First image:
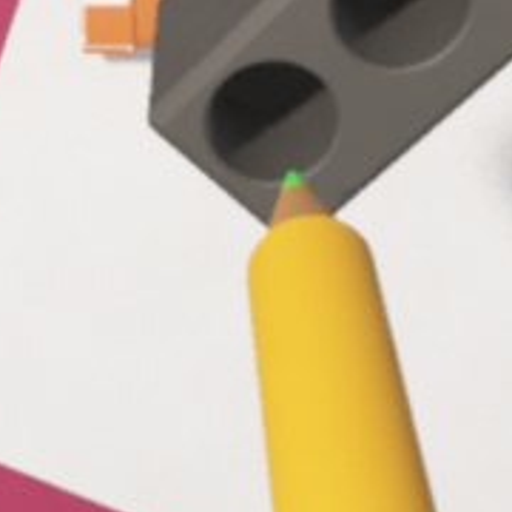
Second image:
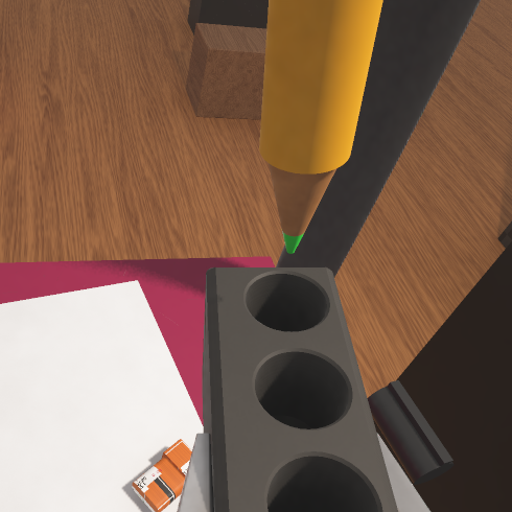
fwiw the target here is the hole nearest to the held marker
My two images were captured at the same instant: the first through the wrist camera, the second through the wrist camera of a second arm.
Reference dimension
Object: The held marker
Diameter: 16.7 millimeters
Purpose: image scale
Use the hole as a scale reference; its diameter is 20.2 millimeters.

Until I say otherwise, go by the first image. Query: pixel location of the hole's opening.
[272, 124]
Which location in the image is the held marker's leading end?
[293, 176]
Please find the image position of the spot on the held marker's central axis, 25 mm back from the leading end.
[310, 270]
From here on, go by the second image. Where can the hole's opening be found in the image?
[286, 299]
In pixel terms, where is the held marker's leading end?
[290, 251]
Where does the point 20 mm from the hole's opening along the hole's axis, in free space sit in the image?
[299, 236]
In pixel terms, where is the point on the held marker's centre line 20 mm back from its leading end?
[301, 173]
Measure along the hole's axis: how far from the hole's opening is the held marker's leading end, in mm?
17.3 mm
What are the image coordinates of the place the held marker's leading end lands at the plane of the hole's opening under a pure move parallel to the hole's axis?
[280, 304]
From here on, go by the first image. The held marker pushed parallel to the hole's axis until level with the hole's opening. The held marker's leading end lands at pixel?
[288, 124]
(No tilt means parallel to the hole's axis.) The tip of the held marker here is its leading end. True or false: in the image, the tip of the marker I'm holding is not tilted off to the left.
False
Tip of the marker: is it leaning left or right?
Left.
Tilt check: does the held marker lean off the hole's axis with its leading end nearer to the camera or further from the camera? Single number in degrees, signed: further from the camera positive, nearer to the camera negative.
-1.5
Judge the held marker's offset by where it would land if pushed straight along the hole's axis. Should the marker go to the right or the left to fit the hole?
It should go to the left.
